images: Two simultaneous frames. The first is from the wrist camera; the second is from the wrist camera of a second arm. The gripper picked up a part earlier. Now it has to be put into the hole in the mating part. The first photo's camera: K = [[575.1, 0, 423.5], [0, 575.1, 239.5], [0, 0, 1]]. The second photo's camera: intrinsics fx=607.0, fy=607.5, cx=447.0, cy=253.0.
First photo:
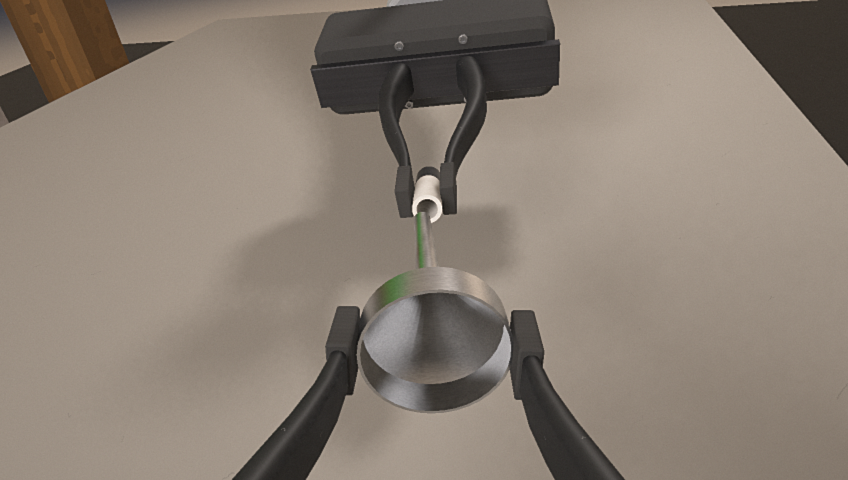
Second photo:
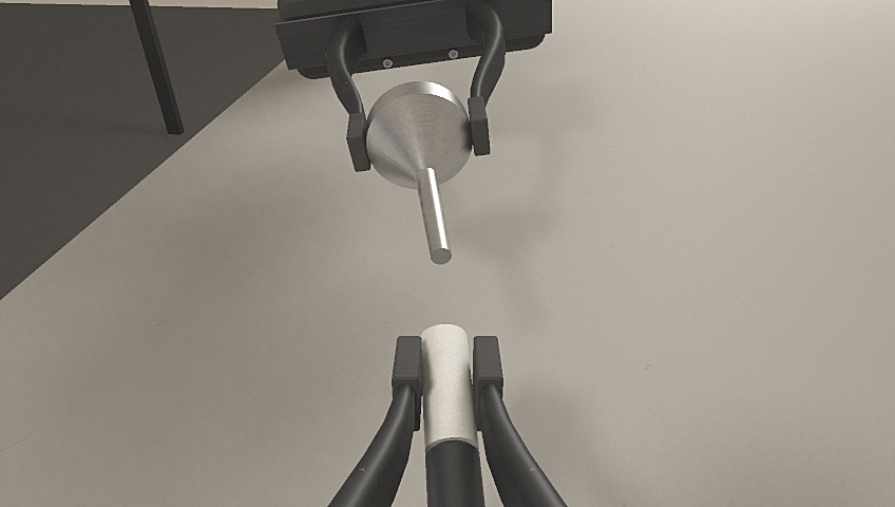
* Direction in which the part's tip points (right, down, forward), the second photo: [0.12, 0.62, -0.77]
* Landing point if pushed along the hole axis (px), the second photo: (447, 327)
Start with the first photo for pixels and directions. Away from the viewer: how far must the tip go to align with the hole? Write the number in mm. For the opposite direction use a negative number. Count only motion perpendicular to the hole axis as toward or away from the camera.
4.1
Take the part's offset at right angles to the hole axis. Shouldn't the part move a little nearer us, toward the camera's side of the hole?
No
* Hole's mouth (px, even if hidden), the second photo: (443, 338)
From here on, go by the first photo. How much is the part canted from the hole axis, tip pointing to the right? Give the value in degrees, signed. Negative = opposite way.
-5
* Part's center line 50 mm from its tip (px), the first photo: (430, 299)
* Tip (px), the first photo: (422, 219)
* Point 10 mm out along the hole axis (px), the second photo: (441, 307)
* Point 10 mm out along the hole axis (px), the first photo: (426, 217)
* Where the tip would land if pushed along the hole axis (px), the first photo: (423, 199)
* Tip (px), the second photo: (441, 256)
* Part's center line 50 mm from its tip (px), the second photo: (423, 163)
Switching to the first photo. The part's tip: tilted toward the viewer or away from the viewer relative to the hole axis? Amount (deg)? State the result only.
Toward, 7°
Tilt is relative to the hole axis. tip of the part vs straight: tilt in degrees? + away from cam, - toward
-7°
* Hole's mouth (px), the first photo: (427, 209)
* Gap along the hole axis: 24.2 mm
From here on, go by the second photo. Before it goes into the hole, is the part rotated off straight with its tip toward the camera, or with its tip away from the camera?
It's rotated with its tip toward the camera.
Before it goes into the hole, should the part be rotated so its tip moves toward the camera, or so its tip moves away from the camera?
It should be rotated so its tip moves away from the camera.
